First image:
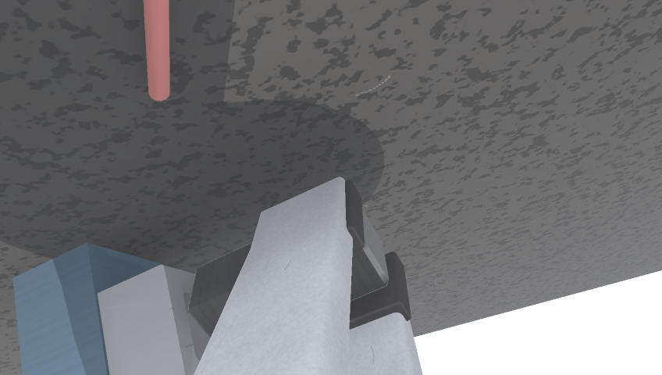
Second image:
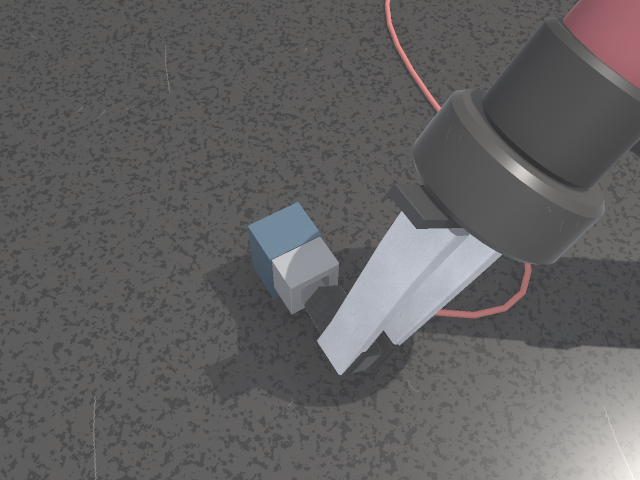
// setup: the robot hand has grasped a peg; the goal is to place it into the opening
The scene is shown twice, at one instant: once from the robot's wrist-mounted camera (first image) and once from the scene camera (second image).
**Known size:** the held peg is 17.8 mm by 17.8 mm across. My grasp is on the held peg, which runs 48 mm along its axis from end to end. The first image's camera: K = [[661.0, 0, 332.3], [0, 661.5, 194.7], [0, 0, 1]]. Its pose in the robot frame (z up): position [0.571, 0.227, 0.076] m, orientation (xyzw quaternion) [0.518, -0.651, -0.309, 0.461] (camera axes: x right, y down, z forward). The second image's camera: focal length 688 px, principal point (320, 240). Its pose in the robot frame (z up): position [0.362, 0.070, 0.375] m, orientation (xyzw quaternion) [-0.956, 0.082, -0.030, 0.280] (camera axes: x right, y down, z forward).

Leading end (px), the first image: (208, 311)
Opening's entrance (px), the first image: (209, 328)
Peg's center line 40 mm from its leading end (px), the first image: (342, 252)
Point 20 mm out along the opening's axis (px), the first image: (273, 301)
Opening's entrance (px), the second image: (315, 289)
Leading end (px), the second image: (321, 293)
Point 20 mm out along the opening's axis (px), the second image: (333, 317)
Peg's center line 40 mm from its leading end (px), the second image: (356, 351)
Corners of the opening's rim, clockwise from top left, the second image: (300, 289), (329, 274), (328, 290), (301, 304)
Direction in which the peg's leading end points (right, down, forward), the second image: [-0.48, -0.76, 0.45]
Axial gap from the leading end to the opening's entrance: 2.5 mm
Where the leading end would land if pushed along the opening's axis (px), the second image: (319, 290)
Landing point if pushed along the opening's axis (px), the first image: (200, 314)
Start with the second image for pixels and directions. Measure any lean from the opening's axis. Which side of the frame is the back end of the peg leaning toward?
Left
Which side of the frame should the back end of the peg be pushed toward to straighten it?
Right
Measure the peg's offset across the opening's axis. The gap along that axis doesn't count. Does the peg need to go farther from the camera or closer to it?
Closer to the camera, by 4.2 mm.
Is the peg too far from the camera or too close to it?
Too far from the camera, by 4.2 mm.
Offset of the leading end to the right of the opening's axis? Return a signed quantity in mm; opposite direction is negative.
1.6
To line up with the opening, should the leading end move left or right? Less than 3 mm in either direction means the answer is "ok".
ok
